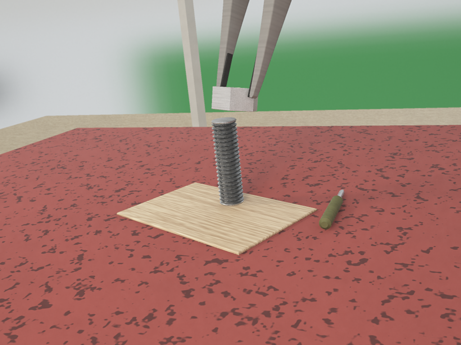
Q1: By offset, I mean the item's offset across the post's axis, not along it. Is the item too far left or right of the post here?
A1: right
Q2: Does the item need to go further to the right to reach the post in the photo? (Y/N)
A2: N
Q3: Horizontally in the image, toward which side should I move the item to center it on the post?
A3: The left.
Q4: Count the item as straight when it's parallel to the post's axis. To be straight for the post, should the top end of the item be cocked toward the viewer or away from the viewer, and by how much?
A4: Toward the viewer, 6.8°
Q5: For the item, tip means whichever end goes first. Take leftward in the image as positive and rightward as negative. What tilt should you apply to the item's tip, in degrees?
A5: -9.1°
